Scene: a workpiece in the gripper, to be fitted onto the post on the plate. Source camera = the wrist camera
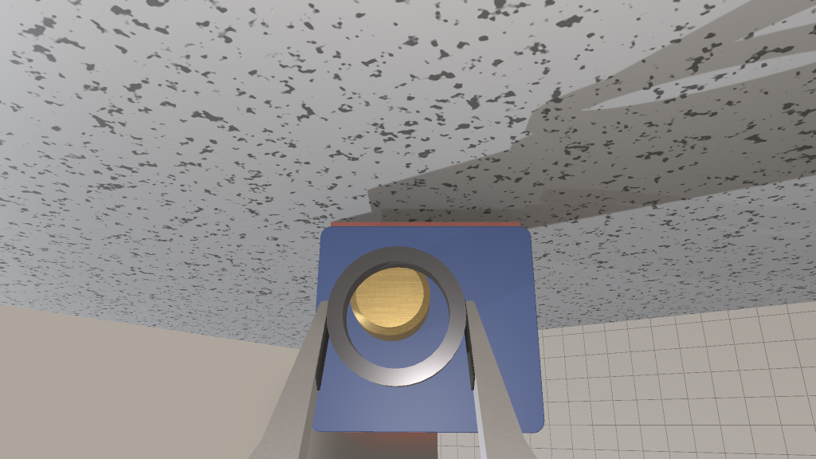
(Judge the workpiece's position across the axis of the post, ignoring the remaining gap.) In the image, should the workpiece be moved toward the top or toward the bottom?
Top
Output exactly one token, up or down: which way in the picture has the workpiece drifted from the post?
down
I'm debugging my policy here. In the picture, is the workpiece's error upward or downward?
Downward
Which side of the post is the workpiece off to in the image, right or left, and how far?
Right, 2.6 mm
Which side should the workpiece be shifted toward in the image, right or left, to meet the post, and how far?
Left, 2.6 mm
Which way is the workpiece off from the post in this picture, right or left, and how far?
Right, 2.6 mm
